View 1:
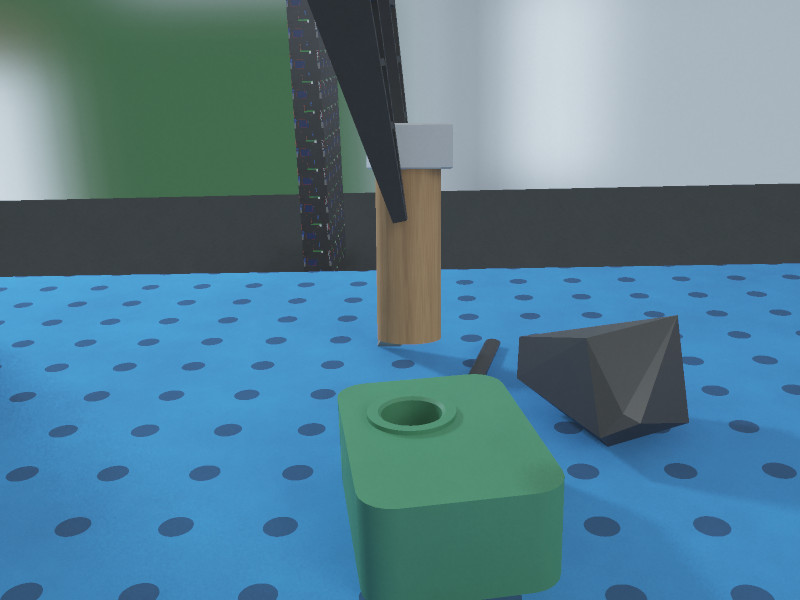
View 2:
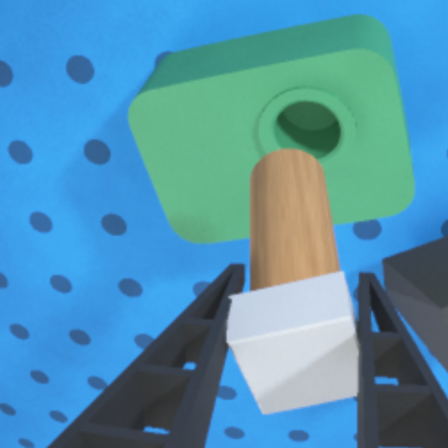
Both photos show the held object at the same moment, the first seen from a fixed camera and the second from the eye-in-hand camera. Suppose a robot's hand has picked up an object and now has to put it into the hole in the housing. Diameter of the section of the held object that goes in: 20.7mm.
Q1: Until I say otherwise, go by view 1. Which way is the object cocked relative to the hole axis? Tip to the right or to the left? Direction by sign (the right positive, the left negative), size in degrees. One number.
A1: -1
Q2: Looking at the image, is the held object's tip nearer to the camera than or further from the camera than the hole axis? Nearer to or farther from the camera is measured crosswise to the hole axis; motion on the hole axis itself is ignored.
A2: nearer
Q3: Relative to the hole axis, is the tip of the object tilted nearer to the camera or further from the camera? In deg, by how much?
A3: nearer, 8°
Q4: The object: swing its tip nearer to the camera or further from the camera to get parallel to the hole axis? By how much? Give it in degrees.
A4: further, 8°
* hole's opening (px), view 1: (411,410)
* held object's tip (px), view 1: (409,337)
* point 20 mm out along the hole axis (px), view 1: (410,355)
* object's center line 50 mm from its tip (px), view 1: (408,181)
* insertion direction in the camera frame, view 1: [0.03, 0.95, 0.30]
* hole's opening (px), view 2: (307,133)
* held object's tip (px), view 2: (287,181)
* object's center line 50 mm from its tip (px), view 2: (298,309)
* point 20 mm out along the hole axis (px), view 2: (301,166)
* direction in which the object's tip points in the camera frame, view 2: [-0.11, -0.53, 0.84]
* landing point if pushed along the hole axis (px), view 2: (296,133)
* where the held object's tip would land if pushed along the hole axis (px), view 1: (411,414)
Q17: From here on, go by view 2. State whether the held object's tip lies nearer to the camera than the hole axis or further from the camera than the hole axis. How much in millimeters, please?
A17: further, 1 mm
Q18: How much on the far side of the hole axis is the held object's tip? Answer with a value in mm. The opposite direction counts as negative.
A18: 1
